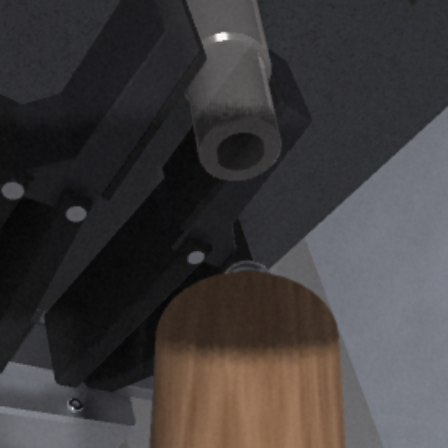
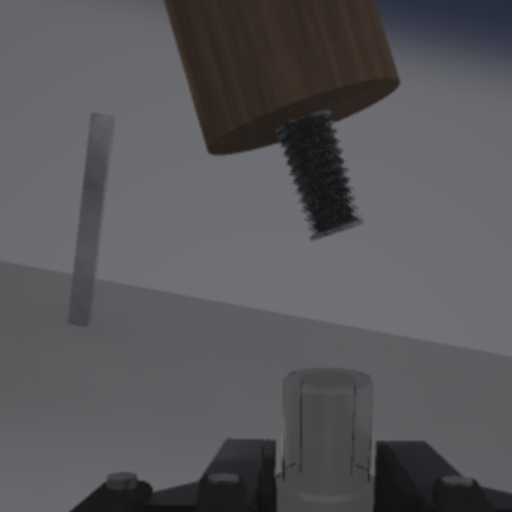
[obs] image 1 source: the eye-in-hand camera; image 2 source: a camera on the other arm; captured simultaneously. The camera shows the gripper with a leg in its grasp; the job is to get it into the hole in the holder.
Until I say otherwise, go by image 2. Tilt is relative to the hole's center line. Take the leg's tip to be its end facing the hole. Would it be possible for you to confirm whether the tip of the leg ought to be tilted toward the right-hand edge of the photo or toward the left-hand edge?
It ought to be tilted toward the left-hand edge.
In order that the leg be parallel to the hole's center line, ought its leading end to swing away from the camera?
yes
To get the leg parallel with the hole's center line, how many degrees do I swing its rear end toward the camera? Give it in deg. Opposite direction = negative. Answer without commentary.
7
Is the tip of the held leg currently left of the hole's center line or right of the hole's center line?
right
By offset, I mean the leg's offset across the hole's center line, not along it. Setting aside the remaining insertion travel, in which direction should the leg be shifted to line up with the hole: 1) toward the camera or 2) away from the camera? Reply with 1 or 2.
2
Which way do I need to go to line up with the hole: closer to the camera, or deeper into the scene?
Deeper into the scene.
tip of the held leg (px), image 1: [247, 279]
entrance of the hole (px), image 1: [240, 152]
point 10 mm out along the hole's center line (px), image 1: [248, 191]
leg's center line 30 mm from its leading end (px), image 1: [247, 389]
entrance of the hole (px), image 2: [328, 379]
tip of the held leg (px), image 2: [337, 232]
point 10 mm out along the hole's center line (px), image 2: [329, 327]
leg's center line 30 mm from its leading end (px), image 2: [282, 52]
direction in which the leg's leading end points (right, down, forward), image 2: [0.31, 0.93, 0.20]
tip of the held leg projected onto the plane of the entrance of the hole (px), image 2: [332, 387]
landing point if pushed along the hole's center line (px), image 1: [226, 169]
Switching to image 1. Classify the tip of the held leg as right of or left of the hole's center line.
left
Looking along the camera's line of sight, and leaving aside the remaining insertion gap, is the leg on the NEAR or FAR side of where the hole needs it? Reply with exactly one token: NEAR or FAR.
FAR
